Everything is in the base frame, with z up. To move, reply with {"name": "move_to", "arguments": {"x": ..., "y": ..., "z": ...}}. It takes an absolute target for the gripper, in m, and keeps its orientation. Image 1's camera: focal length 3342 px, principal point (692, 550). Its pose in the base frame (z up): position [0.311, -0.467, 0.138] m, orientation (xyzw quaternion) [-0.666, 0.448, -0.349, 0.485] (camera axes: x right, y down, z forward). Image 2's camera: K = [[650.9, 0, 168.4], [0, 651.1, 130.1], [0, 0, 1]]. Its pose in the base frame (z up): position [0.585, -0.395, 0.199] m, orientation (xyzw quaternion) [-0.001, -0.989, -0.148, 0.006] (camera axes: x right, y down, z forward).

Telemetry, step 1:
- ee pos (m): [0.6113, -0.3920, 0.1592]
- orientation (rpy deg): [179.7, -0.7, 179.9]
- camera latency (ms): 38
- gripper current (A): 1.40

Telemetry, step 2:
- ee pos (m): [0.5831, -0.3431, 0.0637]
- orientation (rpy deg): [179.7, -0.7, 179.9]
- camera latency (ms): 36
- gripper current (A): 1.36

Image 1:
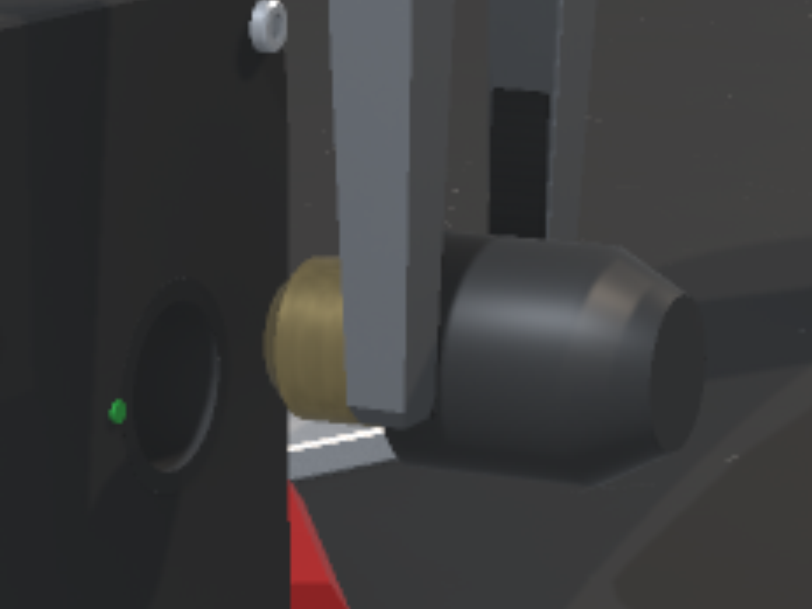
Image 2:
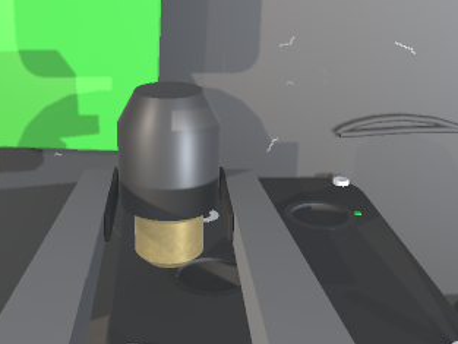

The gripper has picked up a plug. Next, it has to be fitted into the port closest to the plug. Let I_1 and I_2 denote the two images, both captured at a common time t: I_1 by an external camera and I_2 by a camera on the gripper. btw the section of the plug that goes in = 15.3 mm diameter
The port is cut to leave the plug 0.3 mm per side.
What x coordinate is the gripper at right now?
0.5831 m

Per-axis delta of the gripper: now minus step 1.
[-0.0282, 0.0489, -0.0955]

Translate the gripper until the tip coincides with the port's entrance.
{"name": "move_to", "arguments": {"x": 0.5732, "y": -0.3365, "z": 0.0603}}
